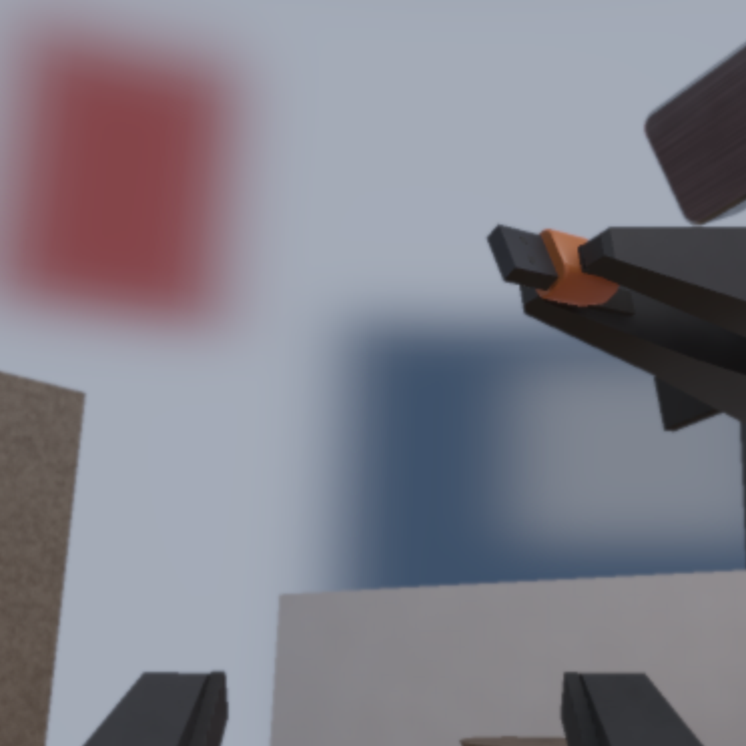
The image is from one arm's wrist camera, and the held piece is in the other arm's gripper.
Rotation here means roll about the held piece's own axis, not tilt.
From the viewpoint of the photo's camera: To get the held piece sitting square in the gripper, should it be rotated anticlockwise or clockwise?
clockwise
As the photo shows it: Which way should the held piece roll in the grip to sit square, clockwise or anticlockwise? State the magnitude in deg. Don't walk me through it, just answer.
15.1° clockwise
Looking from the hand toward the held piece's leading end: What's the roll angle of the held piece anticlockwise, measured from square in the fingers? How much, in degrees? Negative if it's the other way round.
-15.1
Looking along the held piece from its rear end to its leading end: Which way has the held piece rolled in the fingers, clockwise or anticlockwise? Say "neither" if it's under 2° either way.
clockwise
